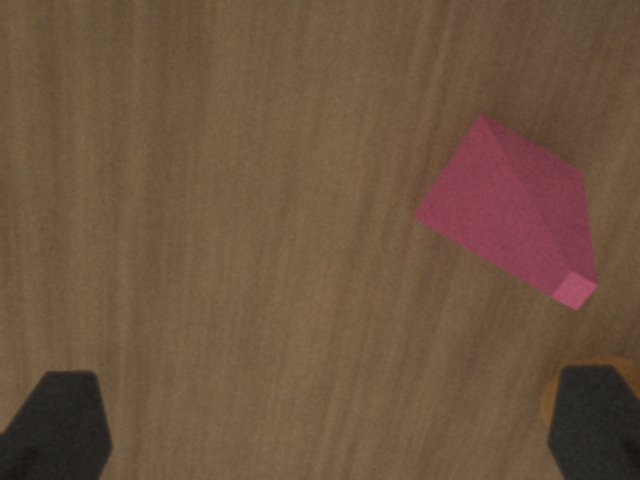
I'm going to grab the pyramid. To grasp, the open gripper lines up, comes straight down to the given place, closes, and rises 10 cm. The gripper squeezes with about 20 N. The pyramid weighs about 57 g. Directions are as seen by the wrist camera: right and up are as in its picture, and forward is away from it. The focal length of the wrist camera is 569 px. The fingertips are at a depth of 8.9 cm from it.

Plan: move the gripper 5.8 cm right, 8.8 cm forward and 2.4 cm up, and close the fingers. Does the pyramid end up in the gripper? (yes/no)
yes

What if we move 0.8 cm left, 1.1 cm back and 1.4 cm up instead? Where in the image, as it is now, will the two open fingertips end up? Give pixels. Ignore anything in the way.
[20, 335] and [525, 329]

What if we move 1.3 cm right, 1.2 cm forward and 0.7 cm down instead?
[202, 428] and [597, 424]

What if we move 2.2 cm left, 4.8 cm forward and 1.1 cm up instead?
[89, 304] and [377, 301]
